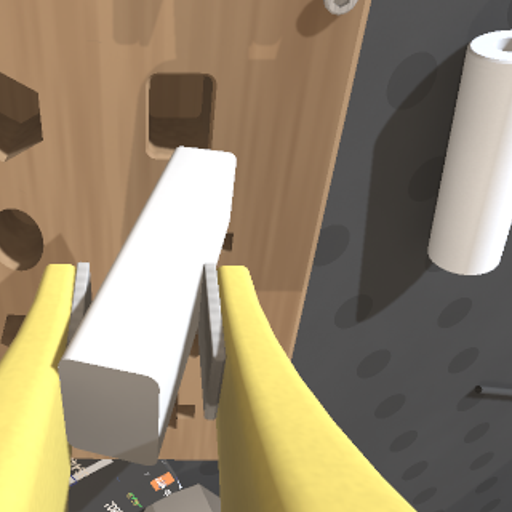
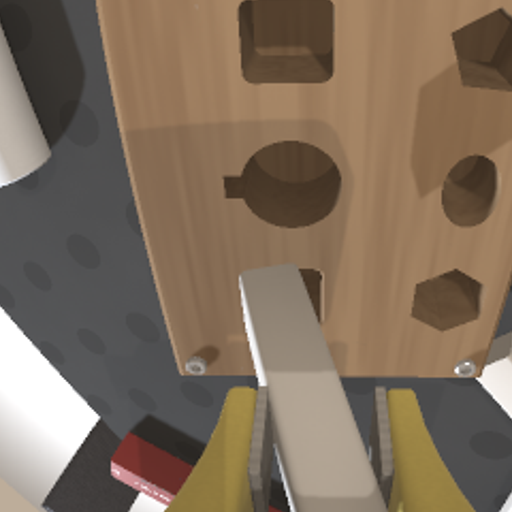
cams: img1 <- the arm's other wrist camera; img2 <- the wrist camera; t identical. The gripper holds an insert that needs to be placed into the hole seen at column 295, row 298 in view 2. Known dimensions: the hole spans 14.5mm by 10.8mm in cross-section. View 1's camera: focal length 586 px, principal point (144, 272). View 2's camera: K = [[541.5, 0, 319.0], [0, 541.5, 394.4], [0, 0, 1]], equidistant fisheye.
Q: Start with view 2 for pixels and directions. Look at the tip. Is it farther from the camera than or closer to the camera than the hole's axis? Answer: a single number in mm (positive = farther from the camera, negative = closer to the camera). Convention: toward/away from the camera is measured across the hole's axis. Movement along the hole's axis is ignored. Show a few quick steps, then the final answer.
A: View 2: tip at (270, 297), hole at (295, 298)
View 1: tip at (202, 188), hole at (179, 118)
Let g be the gap along the axis, d the offset away from view 2's camera, and s the offset to the right in view 2
s ≈ -4.7 mm
In view 2 it looks 0.0 mm out along the axis: 0.65 g + 0.76 d + 0.02 s = 0.0
In view 1 it looks 11.9 mm out along the axis: 0.39 g - 0.89 d - 0.22 s = 11.9
Solving: g = 9.5 mm, d = -8.0 mm
=> -8.0
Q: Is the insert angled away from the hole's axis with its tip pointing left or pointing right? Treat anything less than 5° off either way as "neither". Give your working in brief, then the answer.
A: Tip at (270, 297)
30 mm back along its center line: (310, 429)
If it were straight, that would be at (256, 433)
The difference has a component of 53.3 px right
At about 6.88 px/mm, that's 53.3 / 6.88 = 7.7 mm
Its tail end leans asin(7.7 / 30) = 15° that way, so its tip points left
=> left
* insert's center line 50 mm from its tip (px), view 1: (111, 411)
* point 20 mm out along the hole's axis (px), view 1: (185, 172)
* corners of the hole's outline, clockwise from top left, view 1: (149, 76), (213, 76), (207, 156), (148, 156)
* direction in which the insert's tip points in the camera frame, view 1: [0.27, -0.58, 0.77]
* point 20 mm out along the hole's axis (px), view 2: (290, 372)
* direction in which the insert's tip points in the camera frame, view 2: [-0.25, -0.76, 0.60]
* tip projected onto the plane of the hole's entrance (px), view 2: (274, 266)
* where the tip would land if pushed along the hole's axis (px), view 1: (198, 162)
